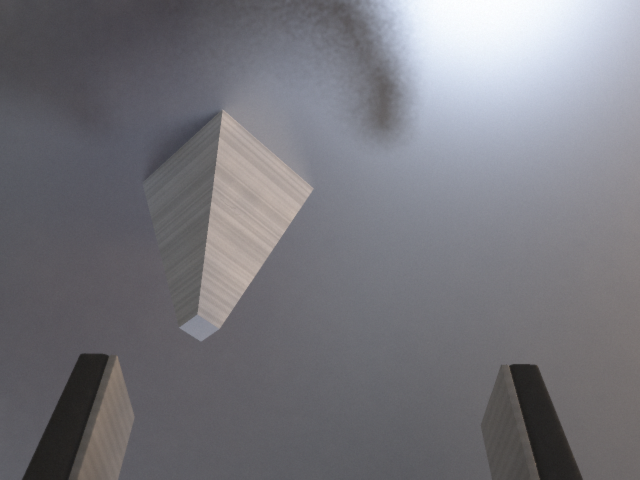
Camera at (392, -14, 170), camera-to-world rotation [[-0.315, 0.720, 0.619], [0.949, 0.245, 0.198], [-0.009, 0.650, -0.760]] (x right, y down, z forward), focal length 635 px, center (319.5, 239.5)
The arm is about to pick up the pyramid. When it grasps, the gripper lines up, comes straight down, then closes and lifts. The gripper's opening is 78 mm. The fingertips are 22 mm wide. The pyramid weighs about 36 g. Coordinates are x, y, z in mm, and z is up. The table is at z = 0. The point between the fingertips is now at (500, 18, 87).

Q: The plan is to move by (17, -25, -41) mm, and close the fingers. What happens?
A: It's held firmly, and lifts cleanly.
